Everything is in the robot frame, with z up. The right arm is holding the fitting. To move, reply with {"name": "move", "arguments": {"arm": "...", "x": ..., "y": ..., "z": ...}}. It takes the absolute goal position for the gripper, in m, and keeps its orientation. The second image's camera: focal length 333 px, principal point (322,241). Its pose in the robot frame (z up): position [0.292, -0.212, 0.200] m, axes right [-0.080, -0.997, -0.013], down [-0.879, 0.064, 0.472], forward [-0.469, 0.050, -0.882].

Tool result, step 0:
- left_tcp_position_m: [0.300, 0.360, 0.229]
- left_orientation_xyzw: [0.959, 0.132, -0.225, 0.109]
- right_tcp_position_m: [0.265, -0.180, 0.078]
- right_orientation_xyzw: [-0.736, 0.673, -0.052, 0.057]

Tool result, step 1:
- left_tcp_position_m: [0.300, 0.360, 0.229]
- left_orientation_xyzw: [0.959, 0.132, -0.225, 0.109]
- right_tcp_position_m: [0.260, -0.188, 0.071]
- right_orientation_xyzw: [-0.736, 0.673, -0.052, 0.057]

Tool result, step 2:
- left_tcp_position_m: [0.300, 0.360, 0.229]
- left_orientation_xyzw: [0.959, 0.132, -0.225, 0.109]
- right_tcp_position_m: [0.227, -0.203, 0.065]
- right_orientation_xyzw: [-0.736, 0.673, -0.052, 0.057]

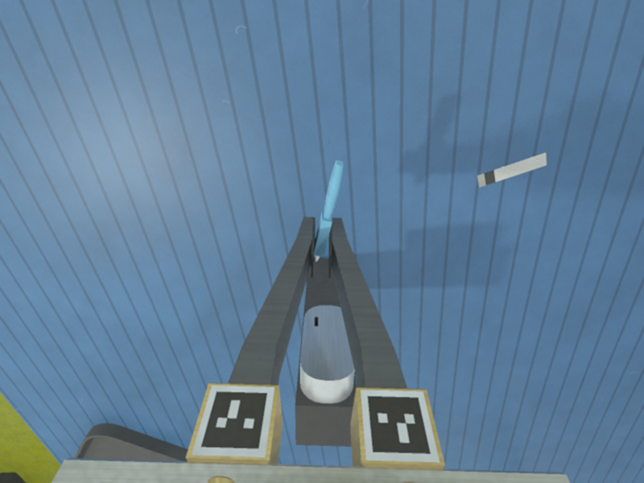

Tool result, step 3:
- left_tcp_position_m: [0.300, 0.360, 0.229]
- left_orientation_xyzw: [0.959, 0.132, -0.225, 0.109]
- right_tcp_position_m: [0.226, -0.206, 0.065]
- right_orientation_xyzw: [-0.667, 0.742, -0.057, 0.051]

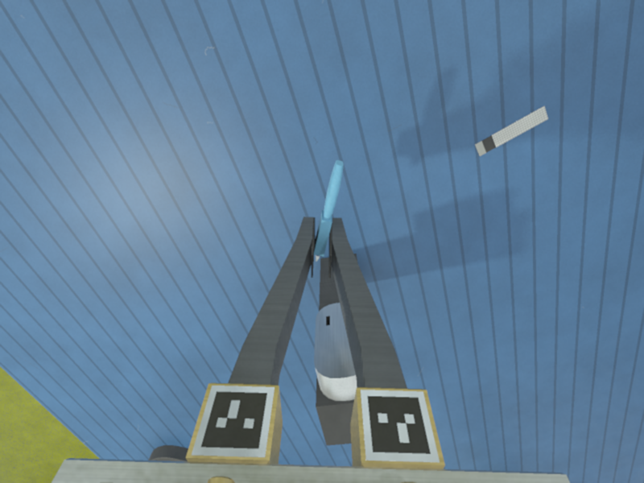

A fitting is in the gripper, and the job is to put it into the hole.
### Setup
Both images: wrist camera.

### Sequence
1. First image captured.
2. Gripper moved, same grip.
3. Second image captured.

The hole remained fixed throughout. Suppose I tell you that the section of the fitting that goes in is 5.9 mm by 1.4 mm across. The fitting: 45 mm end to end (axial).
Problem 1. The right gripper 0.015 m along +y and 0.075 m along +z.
{"name": "move", "arguments": {"arm": "right", "x": 0.226, "y": -0.191, "z": 0.140}}
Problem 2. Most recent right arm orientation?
[-0.667, 0.742, -0.057, 0.051]
